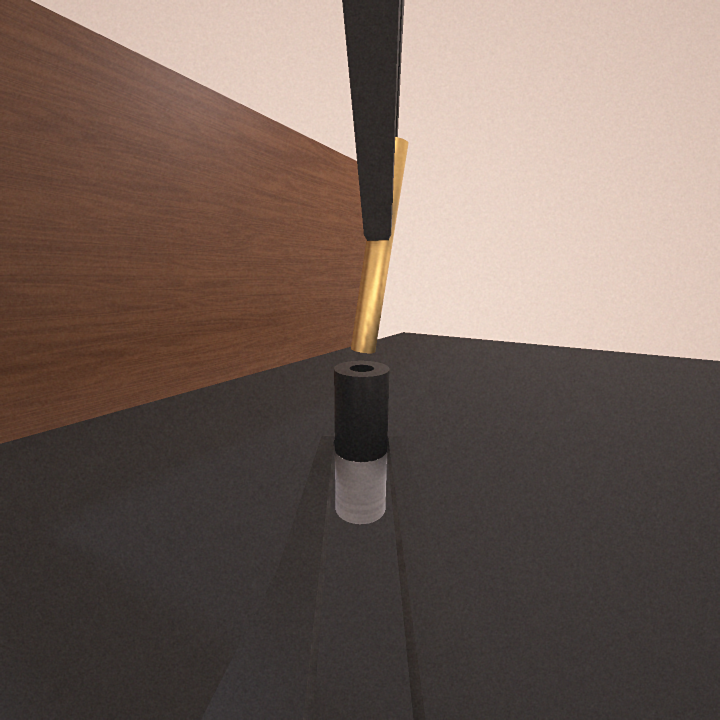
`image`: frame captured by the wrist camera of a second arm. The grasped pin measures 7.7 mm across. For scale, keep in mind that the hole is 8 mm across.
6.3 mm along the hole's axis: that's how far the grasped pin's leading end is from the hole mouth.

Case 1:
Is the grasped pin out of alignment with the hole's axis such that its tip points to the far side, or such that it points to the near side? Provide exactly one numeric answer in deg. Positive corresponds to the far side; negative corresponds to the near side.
-2
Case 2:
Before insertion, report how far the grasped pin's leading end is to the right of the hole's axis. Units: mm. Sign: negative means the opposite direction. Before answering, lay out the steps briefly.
Tip at (363, 350), hole at (361, 368)
Gap along the axis ≈ 6.3 mm
Pushed straight in, it lands at (362, 369)
Its miss has a component of 1.0 px right
Scale that way ≈ 3.15 px/mm
Offset = 1.0 / 3.15 = 0.3 mm
So: 0.3
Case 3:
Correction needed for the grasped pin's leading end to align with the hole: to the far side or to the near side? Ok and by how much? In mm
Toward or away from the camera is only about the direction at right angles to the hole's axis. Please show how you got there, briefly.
Tip at (363, 350), hole at (361, 368)
Gap along the axis ≈ 6.3 mm
Pushed straight in, it lands at (362, 369)
Its miss has a component of 1.3 px to the near side
Scale that way ≈ 0.92 px/mm
Offset = 1.3 / 0.92 = 1.4 mm
So: 1.4 mm to the far side
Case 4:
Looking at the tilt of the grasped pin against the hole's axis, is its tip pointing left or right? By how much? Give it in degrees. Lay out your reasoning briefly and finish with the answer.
Tip at (363, 350)
30 mm back along its center line: (378, 250)
If it were straight, that would be at (364, 249)
The difference has a component of 14.1 px right
At about 3.43 px/mm, that's 14.1 / 3.43 = 4.1 mm
Its rear end leans asin(4.1 / 30) = 8° that way, so its tip points left
So: 8 degrees left
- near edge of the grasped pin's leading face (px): (363, 352)
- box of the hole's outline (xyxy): [349, 364, 374, 371]
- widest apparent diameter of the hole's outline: 25 px
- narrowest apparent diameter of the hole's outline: 7 px
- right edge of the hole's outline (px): (374, 368)
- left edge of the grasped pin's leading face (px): (350, 348)
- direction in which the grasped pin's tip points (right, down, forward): [-0.14, 0.96, 0.23]
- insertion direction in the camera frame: [-0.01, 0.96, 0.27]
